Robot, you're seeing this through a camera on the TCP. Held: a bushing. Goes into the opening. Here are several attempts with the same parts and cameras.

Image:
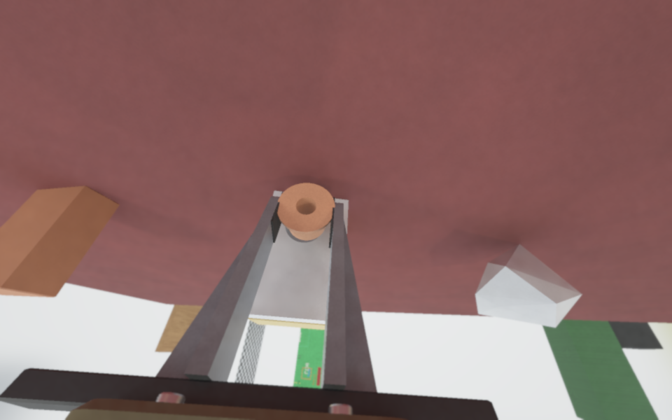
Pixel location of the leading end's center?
(307, 223)
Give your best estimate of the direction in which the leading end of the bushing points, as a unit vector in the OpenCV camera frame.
[-0.08, 0.52, 0.85]
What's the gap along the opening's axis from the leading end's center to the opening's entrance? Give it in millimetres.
6 mm

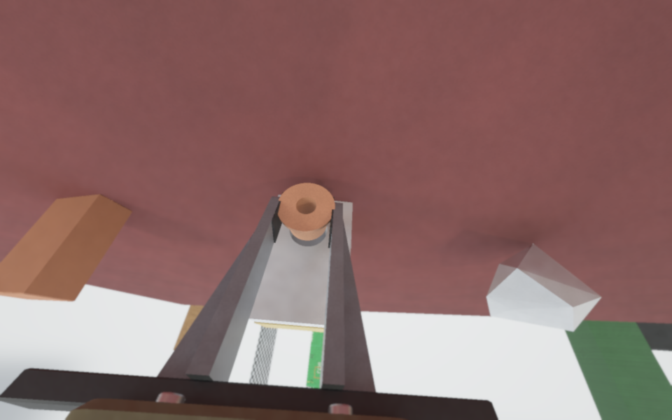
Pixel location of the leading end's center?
(308, 223)
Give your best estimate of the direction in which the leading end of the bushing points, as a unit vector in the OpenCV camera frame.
[-0.05, 0.53, 0.84]
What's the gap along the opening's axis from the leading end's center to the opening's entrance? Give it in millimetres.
7 mm

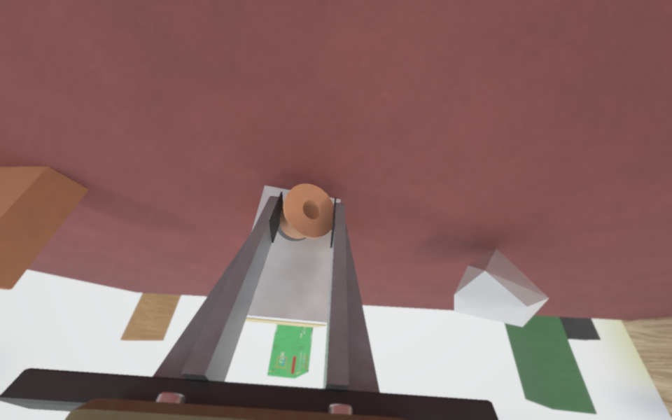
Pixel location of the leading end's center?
(296, 220)
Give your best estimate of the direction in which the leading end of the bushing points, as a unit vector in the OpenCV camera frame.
[-0.56, 0.33, 0.76]
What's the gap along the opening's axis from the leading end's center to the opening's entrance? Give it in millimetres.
4 mm

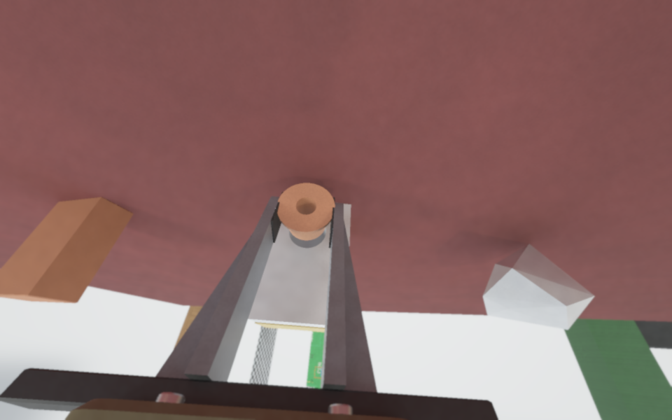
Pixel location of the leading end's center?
(307, 223)
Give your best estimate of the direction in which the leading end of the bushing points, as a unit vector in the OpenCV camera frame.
[-0.08, 0.52, 0.85]
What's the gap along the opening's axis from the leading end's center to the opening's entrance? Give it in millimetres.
9 mm

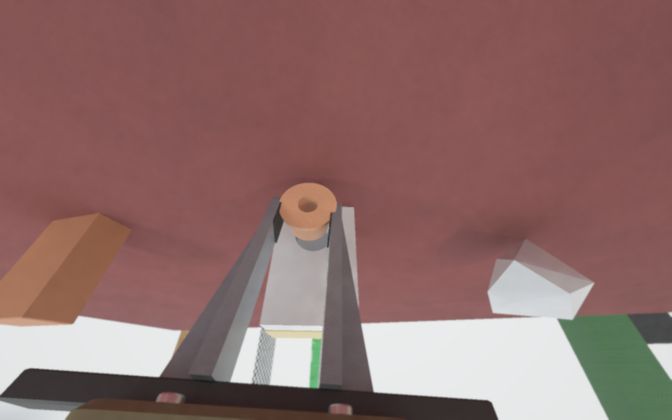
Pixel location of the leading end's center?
(309, 223)
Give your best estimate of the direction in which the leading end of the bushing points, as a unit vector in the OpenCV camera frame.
[-0.05, 0.59, 0.81]
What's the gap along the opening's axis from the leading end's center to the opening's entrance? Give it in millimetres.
12 mm

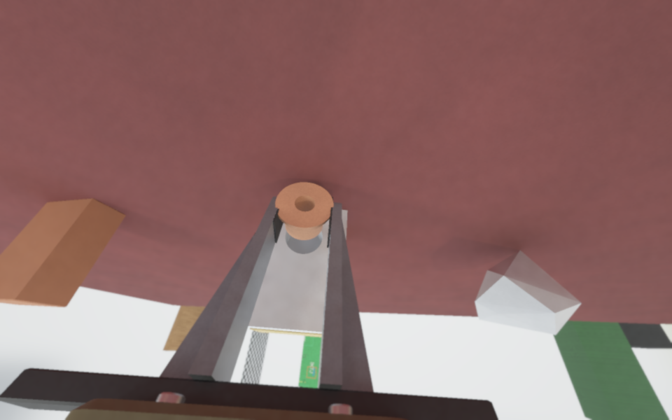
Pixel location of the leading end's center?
(304, 223)
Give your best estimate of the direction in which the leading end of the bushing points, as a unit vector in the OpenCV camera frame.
[-0.13, 0.60, 0.79]
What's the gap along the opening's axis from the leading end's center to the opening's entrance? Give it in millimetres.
12 mm

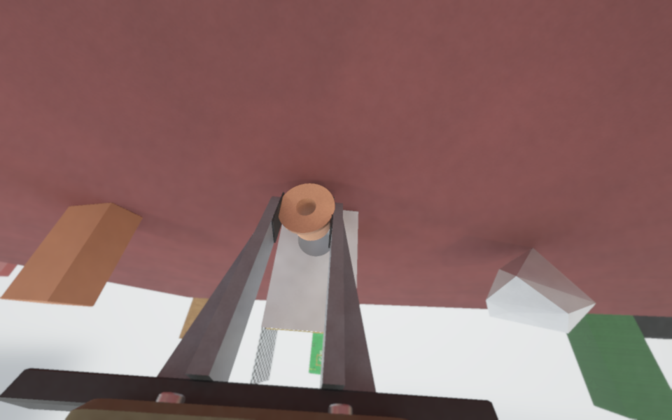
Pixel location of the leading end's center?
(312, 223)
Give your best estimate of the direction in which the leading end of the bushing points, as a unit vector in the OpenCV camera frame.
[0.09, 0.50, 0.86]
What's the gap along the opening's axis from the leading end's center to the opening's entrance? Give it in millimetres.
13 mm

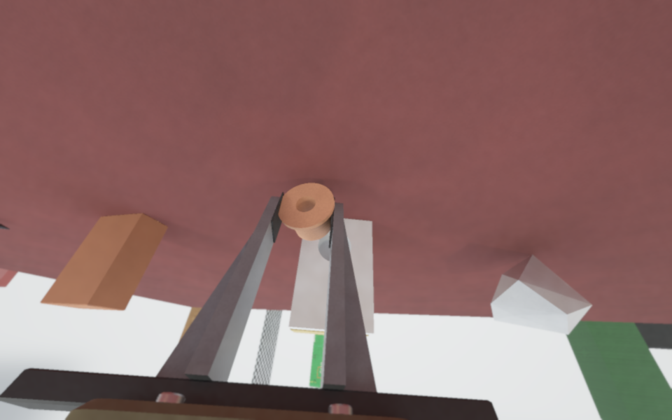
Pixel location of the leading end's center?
(313, 224)
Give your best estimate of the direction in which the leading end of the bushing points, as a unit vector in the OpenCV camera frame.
[0.15, 0.60, 0.78]
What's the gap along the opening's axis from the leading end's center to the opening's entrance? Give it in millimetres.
27 mm
